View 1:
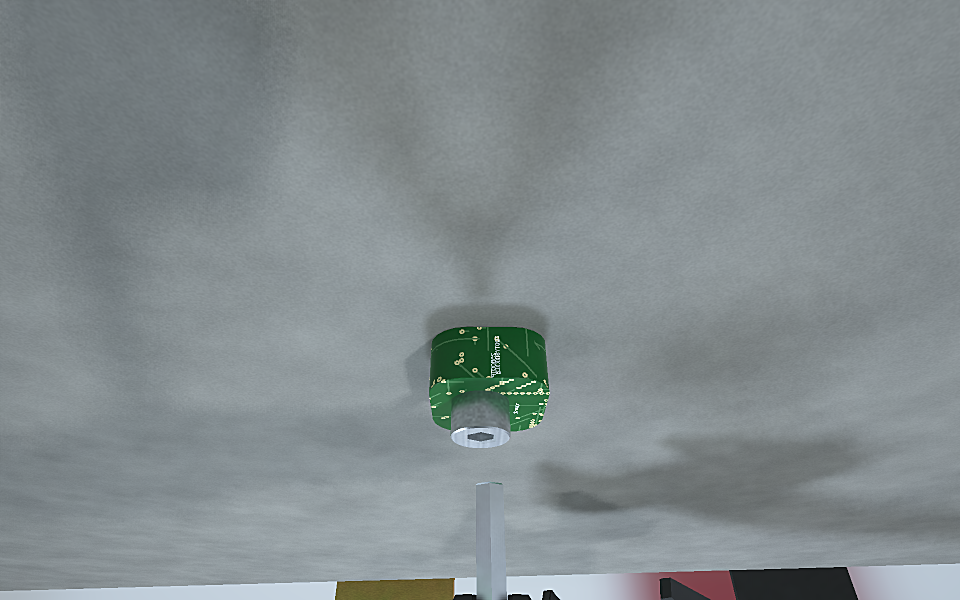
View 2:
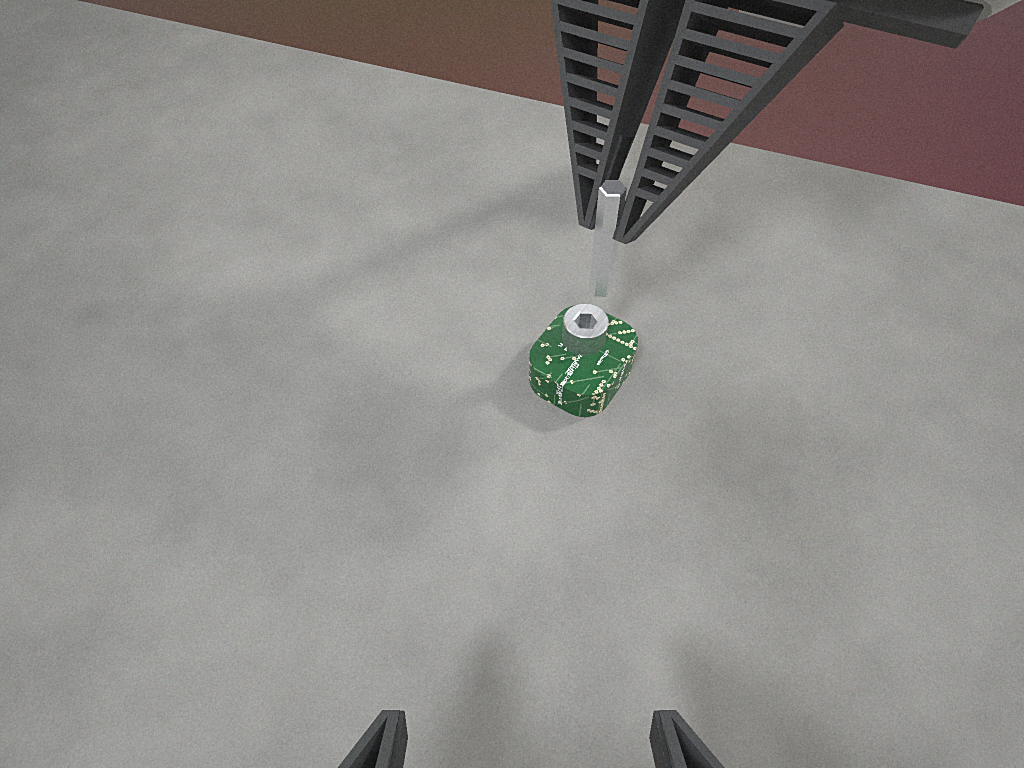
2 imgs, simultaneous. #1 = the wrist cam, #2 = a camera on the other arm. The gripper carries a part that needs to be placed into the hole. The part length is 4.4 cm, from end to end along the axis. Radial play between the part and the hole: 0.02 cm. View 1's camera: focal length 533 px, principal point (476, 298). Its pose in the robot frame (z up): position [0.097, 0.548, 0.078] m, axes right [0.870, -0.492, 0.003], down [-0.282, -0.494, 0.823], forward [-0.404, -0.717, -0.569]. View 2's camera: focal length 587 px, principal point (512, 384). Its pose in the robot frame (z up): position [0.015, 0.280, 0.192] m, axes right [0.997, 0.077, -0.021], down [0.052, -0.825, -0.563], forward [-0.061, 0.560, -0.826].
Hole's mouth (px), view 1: (480, 438)
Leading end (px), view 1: (489, 484)
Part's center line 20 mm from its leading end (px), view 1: (491, 572)
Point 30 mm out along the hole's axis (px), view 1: (481, 558)
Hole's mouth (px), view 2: (585, 319)
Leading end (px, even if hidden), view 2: (599, 290)
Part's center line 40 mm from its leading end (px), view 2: (611, 199)
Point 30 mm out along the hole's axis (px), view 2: (593, 259)
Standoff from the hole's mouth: 13.6 mm
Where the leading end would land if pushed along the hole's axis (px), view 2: (596, 315)
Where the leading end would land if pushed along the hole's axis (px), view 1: (488, 433)
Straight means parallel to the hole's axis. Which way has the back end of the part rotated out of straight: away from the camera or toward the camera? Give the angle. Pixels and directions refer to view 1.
Away from the camera, 2°
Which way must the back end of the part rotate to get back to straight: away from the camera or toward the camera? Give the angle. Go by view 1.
Toward the camera, 2°
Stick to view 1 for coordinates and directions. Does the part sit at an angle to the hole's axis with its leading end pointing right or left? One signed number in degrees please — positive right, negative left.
0
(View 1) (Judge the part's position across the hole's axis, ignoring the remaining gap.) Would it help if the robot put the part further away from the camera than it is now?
Yes
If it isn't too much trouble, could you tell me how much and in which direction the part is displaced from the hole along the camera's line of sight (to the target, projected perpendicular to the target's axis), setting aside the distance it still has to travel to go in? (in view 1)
3.8 mm toward the camera
